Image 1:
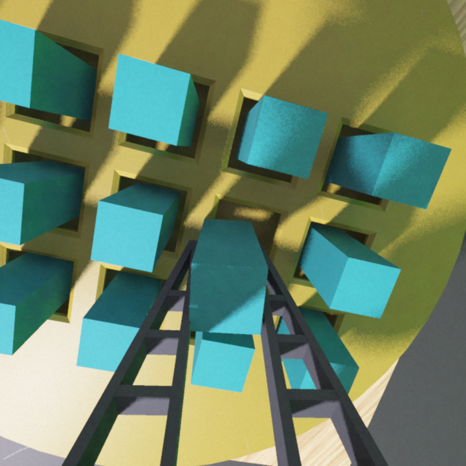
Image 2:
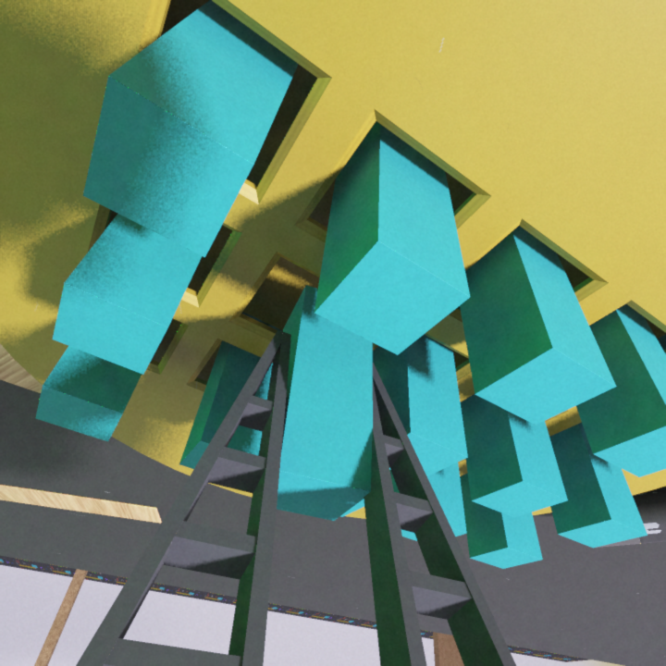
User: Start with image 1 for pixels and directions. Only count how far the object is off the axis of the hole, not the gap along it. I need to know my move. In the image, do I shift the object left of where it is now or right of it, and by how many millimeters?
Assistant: Right of it, 5.9 mm
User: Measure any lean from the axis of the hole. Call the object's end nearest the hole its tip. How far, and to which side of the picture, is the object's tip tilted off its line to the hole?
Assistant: 2° to the right
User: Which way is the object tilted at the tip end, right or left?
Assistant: Right
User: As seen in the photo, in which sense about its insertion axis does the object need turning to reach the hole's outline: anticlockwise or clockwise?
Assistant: clockwise
